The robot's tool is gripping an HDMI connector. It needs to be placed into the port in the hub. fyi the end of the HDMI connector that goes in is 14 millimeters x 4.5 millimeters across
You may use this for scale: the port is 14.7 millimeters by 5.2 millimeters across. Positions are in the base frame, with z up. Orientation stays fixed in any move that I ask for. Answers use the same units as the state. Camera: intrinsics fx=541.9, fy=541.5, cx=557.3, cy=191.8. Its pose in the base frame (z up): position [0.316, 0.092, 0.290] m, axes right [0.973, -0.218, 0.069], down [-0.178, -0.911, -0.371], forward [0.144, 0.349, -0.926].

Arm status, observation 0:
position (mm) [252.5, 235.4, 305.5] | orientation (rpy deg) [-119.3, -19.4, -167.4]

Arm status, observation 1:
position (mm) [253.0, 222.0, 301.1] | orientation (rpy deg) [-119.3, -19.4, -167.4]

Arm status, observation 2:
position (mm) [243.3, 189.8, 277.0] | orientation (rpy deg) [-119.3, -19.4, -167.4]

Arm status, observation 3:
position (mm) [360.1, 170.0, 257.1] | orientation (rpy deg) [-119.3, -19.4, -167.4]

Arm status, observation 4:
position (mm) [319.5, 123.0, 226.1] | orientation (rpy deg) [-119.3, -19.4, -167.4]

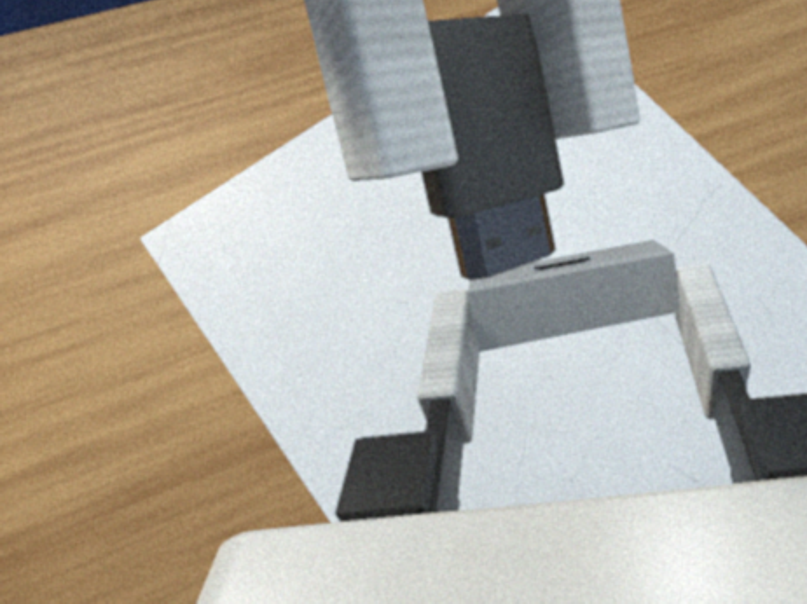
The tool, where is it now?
[319.5, 123.0, 226.1]

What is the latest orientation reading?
[-119.3, -19.4, -167.4]
